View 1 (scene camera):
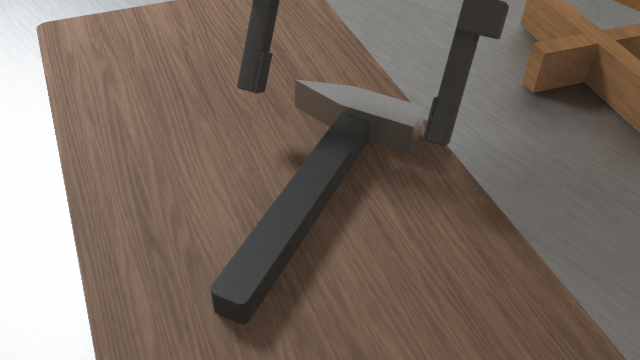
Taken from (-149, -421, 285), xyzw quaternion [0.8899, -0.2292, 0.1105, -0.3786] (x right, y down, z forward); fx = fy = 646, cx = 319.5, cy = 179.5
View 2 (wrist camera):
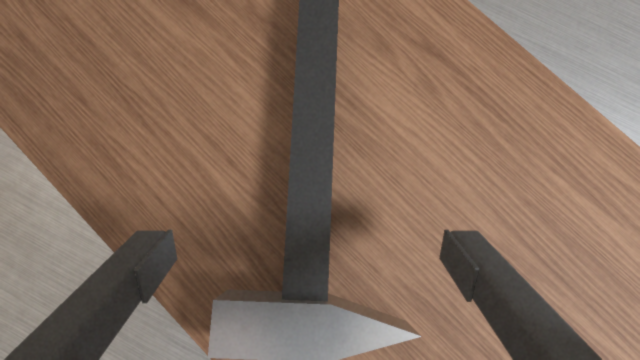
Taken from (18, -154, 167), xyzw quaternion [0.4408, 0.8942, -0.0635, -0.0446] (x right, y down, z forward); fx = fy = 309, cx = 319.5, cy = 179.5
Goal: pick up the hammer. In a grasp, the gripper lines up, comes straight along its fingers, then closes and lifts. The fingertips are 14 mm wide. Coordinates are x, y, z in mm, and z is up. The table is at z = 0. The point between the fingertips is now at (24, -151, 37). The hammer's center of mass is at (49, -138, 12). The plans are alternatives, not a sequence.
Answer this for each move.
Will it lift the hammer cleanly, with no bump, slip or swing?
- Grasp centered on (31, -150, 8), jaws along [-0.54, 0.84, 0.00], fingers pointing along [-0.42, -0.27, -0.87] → Yes.
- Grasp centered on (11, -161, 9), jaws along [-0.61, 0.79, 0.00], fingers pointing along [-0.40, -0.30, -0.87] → Yes.
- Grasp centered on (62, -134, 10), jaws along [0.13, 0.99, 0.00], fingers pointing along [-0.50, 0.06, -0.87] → Yes.
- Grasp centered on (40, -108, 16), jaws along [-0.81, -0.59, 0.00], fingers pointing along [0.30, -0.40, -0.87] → Yes.
